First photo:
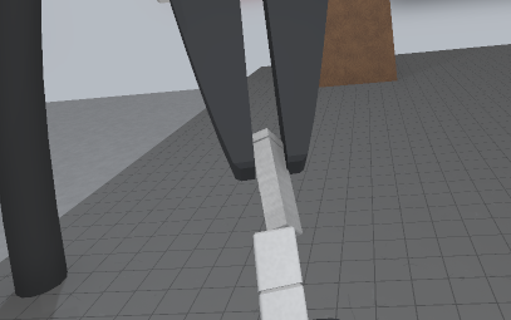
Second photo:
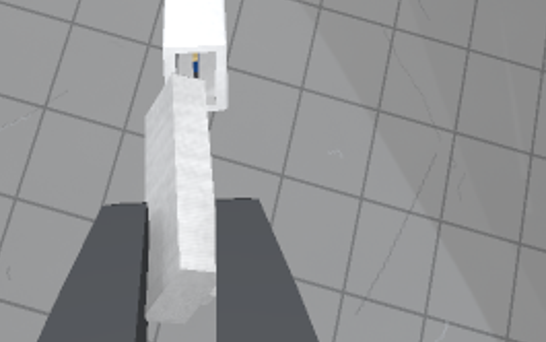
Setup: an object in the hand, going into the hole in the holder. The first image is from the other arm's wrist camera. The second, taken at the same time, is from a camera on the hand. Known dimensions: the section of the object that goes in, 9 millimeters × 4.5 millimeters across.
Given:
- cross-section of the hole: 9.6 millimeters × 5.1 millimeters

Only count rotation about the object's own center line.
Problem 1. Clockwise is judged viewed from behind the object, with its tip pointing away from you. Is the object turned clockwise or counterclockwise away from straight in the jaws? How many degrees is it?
Clockwise, 25.4°
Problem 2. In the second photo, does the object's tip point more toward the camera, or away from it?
Away
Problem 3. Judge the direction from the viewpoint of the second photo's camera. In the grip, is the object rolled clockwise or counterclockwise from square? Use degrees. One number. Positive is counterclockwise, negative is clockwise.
-25.4
